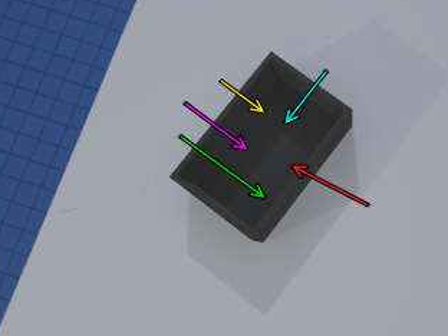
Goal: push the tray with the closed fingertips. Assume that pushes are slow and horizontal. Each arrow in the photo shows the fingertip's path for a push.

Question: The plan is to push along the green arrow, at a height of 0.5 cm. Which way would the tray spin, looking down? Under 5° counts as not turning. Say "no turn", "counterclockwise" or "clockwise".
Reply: counterclockwise
